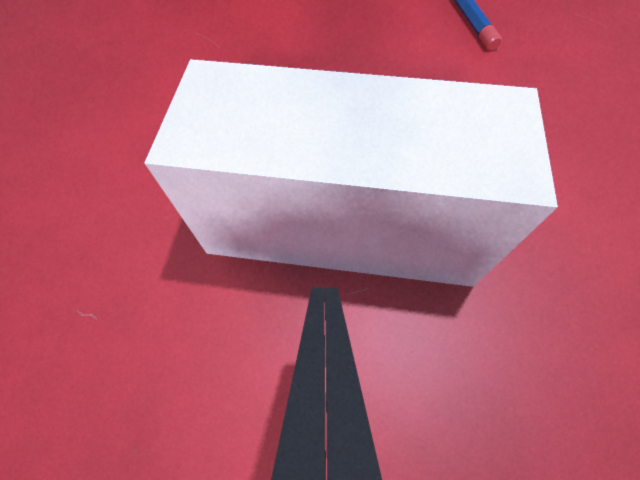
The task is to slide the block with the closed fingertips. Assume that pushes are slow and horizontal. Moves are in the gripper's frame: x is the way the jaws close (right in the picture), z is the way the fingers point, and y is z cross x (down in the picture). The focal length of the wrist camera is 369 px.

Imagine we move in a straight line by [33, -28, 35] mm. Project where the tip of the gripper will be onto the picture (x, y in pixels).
[414, 185]

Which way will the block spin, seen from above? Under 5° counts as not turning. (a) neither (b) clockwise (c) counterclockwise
c

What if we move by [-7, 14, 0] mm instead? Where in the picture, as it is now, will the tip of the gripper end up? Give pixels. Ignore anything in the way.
[302, 344]

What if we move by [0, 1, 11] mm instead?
[324, 292]

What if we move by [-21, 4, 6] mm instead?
[260, 309]

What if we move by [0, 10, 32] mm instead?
[324, 282]
